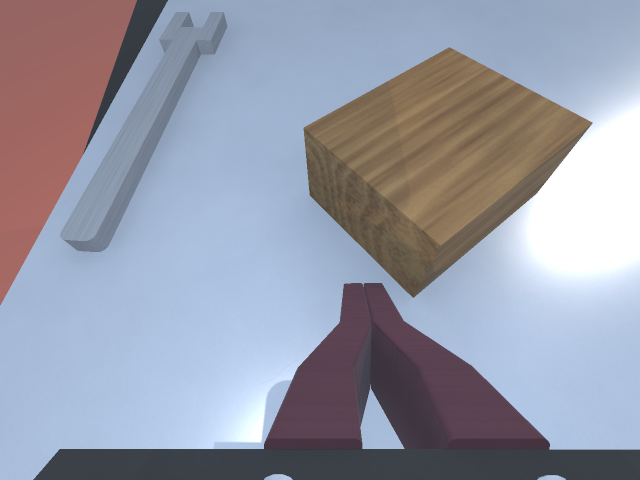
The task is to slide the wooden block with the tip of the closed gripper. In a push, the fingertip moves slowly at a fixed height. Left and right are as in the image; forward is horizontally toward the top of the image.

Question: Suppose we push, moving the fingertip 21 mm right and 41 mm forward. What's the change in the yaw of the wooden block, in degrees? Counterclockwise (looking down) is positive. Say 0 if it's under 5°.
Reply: 0

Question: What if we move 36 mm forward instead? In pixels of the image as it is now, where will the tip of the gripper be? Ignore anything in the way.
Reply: (356, 218)

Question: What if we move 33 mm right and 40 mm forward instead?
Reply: (445, 208)

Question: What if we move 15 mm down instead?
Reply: (359, 327)
